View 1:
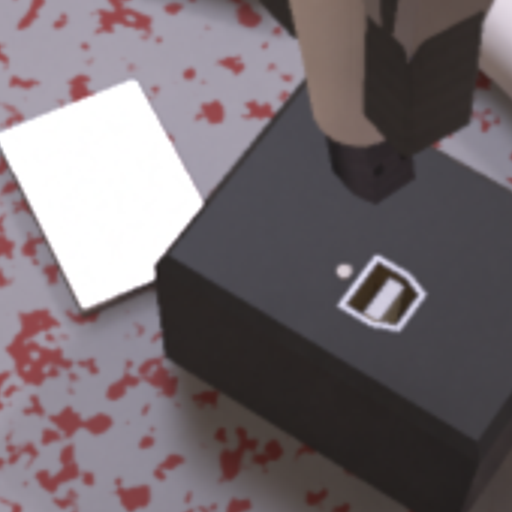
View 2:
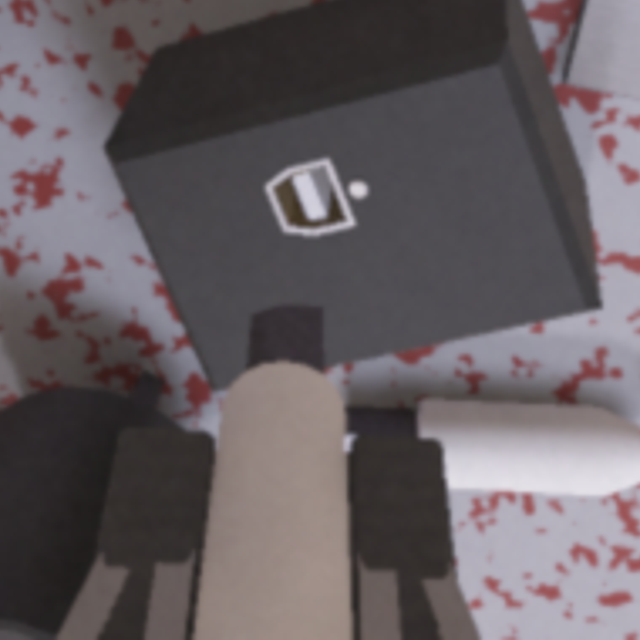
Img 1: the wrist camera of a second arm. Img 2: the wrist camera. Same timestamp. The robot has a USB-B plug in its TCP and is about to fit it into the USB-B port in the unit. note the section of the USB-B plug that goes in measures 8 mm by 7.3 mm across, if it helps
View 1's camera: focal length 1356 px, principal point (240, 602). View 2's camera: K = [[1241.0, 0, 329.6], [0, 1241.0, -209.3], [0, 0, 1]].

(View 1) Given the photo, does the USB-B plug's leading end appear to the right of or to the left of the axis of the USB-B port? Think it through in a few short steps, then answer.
Tip at (377, 173), USB-B port at (384, 296)
Gap along the axis ≈ 28.0 mm
Pushed straight in, it lands at (360, 298)
Its miss has a component of 23.7 px left
Scale that way ≈ 7.32 px/mm
Offset = 23.7 / 7.32 = 3.2 mm
Final answer: left

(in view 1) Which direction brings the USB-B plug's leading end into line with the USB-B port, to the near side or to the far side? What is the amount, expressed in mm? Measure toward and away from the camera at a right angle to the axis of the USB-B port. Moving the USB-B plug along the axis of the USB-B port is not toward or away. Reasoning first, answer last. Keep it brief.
View 1: tip at (377, 173), USB-B port at (384, 296)
View 2: tip at (286, 339), USB-B port at (308, 200)
Let g be the gap along the axis, d the offset away from view 1's camera, and s the offset to the right in view 1
s ≈ -3.2 mm
In view 1 it looks 13.8 mm out along the axis: 0.52 g + 0.85 d + 0.01 s = 13.8
In view 2 it looks 1.1 mm across the axis (right is positive): 0.84 d - 0.55 s = 1.1
Solving: g = 27.9 mm, d = -0.8 mm
Final answer: far side, 0.8 mm

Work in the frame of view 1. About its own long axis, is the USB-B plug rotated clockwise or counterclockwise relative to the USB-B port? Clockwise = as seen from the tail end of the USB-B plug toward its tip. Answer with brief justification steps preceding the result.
Across its tip, its midline runs from (349, 192) to (405, 154)
Matched to the USB-B port, that would run from (359, 199) to (396, 147)
So it's rolled about 22° clockwise
Final answer: clockwise

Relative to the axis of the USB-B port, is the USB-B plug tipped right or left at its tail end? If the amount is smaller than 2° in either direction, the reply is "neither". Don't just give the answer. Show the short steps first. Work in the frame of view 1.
Tip at (377, 173)
20 mm back along its center line: (359, 52)
If it were straight, that would be at (394, 54)
The difference has a component of 35.1 px left
At about 9.67 px/mm, that's 35.1 / 9.67 = 3.6 mm
Its tail end leans asin(3.6 / 20) = 10° that way, so its tip points right
Final answer: left

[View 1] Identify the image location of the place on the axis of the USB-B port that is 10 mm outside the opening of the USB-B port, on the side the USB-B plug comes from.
(391, 256)

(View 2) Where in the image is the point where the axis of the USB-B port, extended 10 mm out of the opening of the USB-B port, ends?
(296, 251)

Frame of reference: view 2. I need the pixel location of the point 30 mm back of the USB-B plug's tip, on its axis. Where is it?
(276, 567)

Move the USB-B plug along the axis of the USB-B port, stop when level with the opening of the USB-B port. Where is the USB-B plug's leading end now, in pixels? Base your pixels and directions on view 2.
(321, 180)

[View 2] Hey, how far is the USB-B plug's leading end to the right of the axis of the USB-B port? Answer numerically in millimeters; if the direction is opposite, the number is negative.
1.1

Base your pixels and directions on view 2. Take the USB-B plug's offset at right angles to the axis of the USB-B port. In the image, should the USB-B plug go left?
Yes
